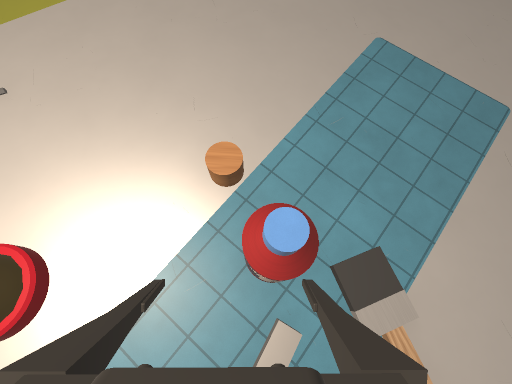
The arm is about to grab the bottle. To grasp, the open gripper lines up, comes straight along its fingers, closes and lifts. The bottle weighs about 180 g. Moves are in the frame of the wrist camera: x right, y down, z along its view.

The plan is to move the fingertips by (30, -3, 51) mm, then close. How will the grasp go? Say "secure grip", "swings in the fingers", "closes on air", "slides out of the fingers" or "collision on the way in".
secure grip
